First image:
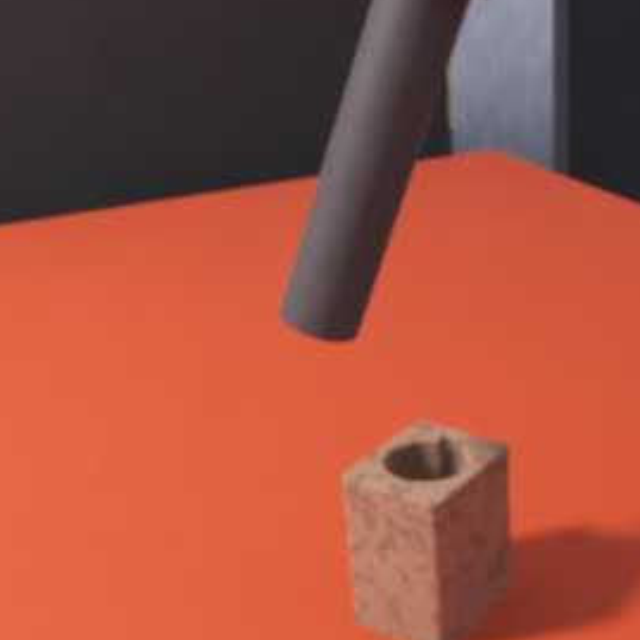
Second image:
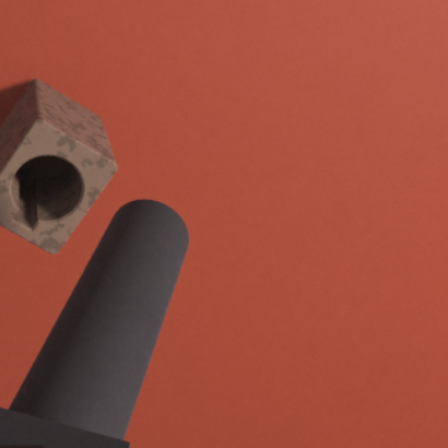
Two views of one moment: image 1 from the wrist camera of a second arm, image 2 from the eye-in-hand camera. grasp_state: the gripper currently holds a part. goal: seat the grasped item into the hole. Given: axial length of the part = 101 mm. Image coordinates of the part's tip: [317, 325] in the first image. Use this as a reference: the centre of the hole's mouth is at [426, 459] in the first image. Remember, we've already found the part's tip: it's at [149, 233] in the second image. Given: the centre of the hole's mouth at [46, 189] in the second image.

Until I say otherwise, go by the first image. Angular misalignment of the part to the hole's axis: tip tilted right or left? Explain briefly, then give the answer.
Tip at [317, 325]
50 mm back along its center line: [394, 85]
If it were straight, that would be at [294, 74]
The difference has a component of 98.4 px right
At about 5.4 px/mm, that's 98.4 / 5.4 = 18.2 mm
Its rear end leans asin(18.2 / 50) = 21° that way, so its tip points left
Answer: Left
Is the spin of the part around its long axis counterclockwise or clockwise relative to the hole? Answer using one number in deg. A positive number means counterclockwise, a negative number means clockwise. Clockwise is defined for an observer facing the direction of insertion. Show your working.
Across its tip, its midline runs from [281, 313] to [354, 337]
Matched to the hole, that would run from [290, 309] to [346, 342]
So it's rolled about 32° counterclockwise
Answer: 32
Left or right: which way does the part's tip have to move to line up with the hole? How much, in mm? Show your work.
Tip at [317, 325], hole at [426, 459]
Gap along the axis ≈ 33.9 mm
Pushed straight in, it lands at [331, 470]
Its miss has a component of 95.7 px left
Scale that way ≈ 4.62 px/mm
Offset = 95.7 / 4.62 = 20.7 mm
Answer: 20.7 mm right
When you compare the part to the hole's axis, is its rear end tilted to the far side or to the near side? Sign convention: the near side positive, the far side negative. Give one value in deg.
-1
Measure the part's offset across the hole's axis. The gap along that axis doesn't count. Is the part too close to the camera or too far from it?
Too close
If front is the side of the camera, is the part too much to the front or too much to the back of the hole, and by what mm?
Too much to the front, 2.1 mm.
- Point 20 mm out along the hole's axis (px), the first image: [422, 375]
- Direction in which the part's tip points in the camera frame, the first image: [-0.30, 0.89, 0.35]
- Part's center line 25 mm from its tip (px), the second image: [121, 298]
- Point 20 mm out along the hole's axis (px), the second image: [50, 224]
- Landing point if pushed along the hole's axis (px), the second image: [127, 173]
